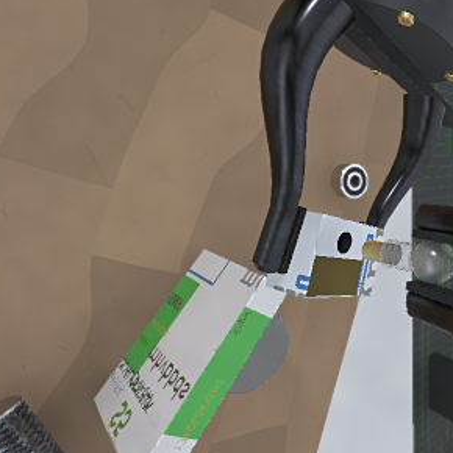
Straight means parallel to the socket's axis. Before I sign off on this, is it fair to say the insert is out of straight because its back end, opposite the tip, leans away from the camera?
No
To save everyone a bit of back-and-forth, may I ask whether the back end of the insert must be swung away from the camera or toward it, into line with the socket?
Away
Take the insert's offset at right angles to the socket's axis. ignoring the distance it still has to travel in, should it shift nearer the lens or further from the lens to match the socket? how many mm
nearer the lens, 2.9 mm
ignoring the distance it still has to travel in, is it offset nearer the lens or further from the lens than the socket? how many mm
further from the lens, 2.9 mm
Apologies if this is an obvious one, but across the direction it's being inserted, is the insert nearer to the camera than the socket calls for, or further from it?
further
